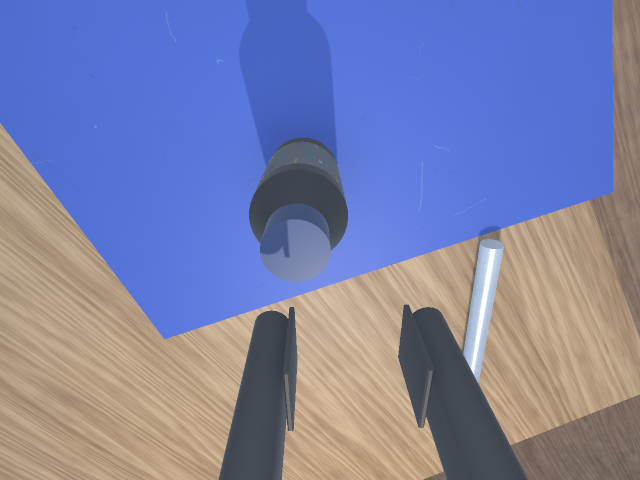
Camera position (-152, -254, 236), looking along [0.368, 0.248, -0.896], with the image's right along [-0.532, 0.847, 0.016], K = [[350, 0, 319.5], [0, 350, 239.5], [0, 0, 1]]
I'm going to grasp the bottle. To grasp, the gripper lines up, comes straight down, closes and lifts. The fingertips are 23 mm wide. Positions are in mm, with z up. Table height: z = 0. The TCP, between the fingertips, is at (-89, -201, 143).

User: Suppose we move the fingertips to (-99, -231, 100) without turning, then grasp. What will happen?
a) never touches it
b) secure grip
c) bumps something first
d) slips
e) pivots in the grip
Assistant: b

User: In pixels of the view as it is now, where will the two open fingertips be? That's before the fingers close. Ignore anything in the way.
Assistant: (251, 219) and (336, 217)

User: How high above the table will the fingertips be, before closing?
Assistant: 100 mm

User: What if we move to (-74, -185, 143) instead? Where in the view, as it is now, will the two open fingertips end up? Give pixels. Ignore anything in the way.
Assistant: (313, 378) and (410, 375)

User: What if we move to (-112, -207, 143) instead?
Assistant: (315, 277) and (429, 275)
